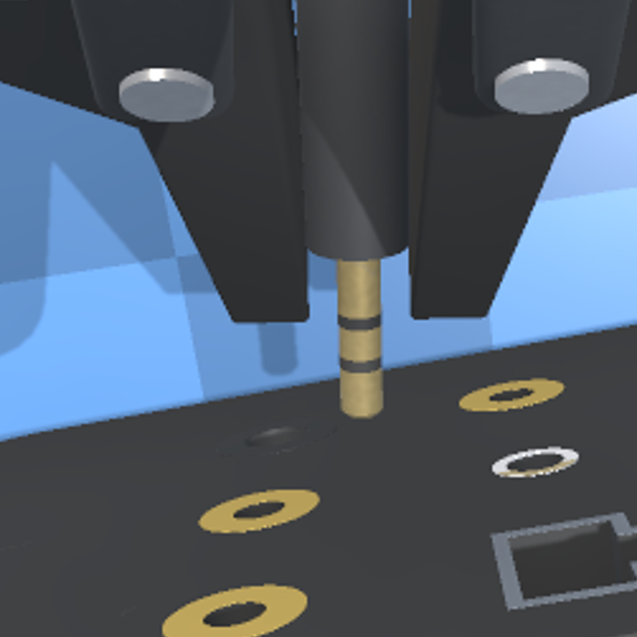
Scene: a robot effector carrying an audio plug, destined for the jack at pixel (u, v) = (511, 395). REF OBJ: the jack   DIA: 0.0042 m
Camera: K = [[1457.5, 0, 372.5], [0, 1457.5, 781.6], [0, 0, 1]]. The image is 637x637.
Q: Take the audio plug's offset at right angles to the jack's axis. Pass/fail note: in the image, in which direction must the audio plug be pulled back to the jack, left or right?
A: Right

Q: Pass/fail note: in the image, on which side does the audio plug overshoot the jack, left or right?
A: Left

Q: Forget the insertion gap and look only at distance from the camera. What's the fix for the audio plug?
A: Move it away from the camera.

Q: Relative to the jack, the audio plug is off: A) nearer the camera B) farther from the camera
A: A

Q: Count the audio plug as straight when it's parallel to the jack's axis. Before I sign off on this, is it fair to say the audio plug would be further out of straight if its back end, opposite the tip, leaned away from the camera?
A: No

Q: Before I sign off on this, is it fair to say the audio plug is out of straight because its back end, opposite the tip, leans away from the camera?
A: No

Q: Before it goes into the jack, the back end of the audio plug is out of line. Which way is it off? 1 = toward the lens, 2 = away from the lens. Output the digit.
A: 1

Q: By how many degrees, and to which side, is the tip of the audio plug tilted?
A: 9° to the left

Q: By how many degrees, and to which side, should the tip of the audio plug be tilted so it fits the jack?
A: 9° to the right
